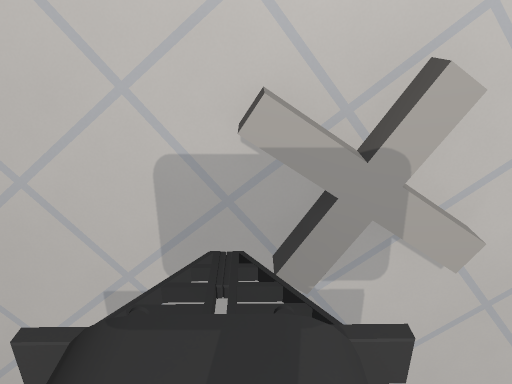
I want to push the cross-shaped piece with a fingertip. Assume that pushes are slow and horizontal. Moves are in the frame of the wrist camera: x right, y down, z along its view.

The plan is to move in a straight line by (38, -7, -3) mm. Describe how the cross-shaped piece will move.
It slides, and turns counterclockwise by about 20° (seen from above).
